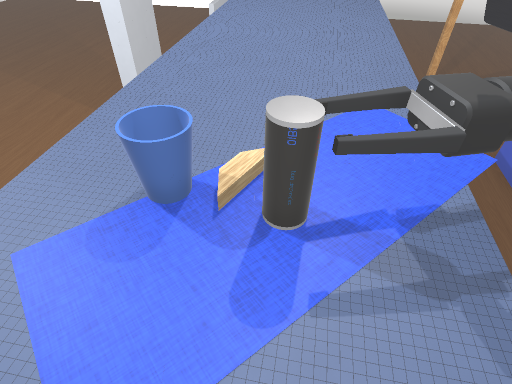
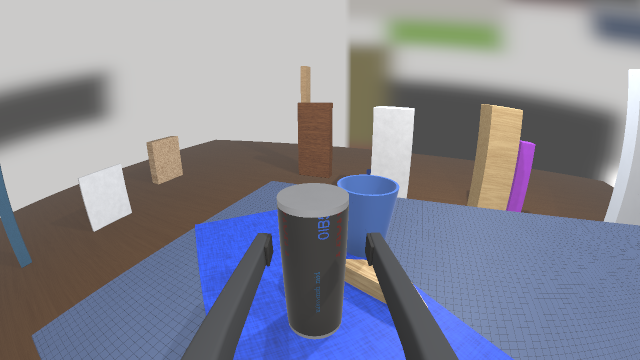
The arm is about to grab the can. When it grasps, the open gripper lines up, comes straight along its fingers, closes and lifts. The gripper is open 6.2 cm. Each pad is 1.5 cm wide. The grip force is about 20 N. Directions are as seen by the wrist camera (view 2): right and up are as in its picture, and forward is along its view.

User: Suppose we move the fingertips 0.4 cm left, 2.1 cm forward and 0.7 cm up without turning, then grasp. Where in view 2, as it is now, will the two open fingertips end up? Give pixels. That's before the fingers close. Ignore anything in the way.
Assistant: (272, 226) and (355, 226)

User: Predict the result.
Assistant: It's held firmly, and lifts cleanly.

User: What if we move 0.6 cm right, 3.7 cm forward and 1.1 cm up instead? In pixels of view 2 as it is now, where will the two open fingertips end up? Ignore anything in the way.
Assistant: (287, 219) and (365, 218)

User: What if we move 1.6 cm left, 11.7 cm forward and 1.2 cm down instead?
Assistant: (277, 227) and (332, 227)

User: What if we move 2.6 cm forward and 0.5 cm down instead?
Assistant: (278, 240) and (359, 240)

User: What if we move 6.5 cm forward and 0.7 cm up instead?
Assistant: (285, 217) and (353, 217)
